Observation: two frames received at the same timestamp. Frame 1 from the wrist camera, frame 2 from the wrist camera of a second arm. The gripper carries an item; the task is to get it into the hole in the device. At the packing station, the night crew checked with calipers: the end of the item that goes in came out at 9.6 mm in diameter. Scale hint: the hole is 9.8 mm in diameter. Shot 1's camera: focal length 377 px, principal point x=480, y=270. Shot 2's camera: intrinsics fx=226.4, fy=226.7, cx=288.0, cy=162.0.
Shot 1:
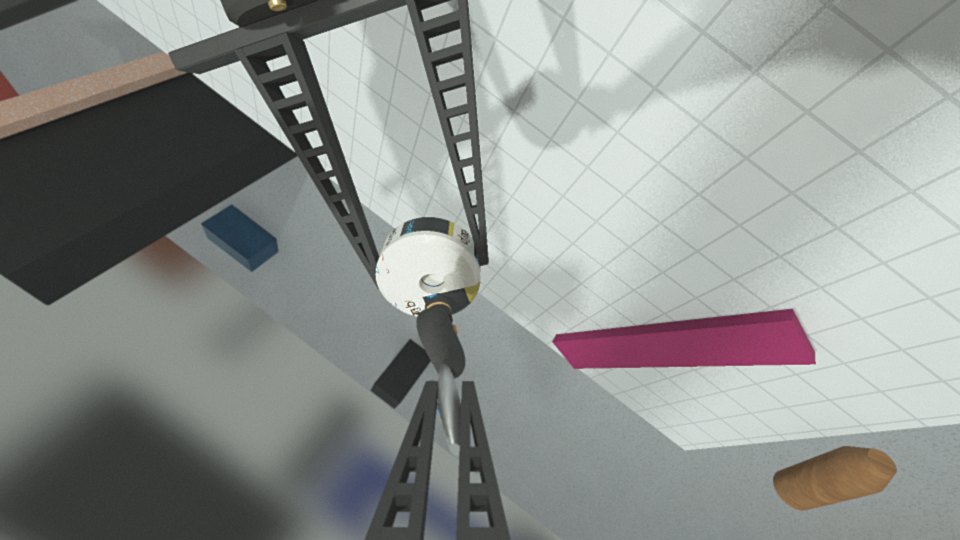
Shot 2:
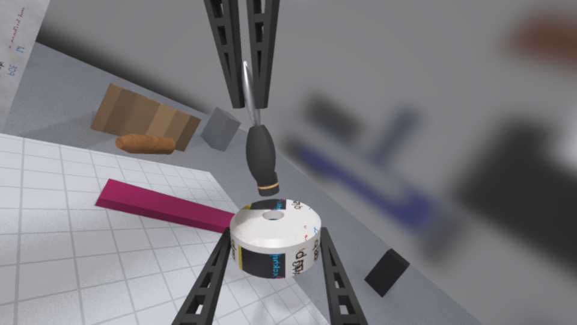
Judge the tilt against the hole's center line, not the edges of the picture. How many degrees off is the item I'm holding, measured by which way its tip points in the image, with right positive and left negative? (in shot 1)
-9.1°

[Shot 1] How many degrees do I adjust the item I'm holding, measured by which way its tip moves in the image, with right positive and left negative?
9.1°

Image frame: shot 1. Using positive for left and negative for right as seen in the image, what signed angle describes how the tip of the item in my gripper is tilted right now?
9.1°

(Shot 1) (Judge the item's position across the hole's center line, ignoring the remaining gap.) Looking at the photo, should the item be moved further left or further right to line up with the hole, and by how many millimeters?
Further left, 3.2 mm

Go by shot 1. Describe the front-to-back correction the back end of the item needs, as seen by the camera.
Leaning away from the camera

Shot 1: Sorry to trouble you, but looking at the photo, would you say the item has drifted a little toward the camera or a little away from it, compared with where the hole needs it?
away

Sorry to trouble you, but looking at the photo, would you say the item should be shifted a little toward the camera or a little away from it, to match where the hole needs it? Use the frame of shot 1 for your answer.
toward
